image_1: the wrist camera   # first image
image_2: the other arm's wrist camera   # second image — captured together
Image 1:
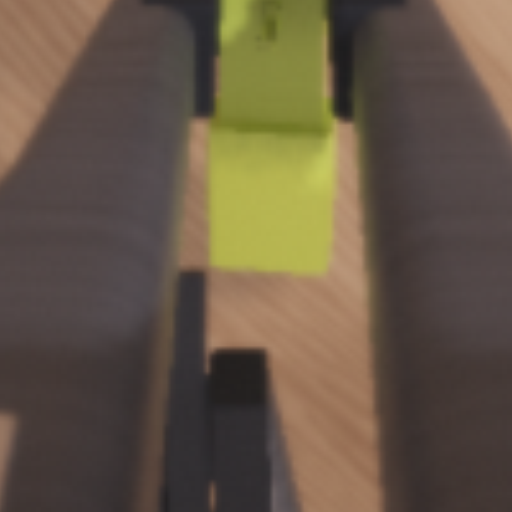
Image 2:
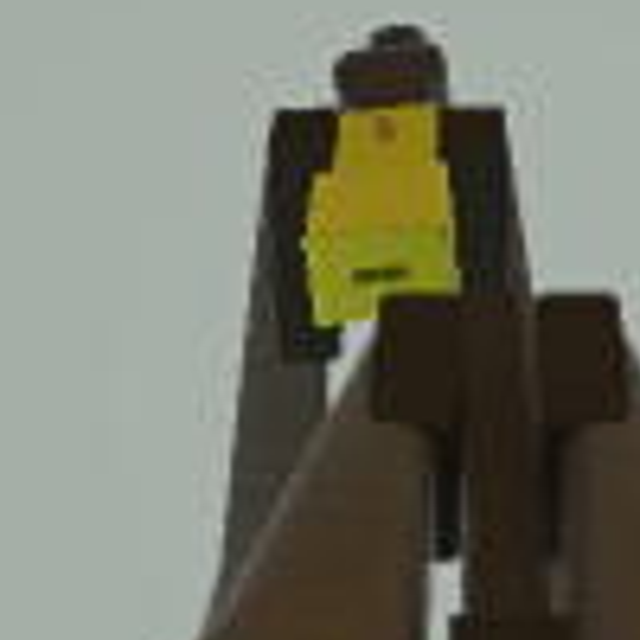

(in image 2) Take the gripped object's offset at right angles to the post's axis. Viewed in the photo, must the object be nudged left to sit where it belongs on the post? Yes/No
No
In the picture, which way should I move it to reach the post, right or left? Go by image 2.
right
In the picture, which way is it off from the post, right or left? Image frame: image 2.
left
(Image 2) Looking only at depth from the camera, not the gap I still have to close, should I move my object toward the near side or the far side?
Toward the far side.
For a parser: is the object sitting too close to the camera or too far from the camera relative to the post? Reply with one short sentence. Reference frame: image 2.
It is too close to the camera.
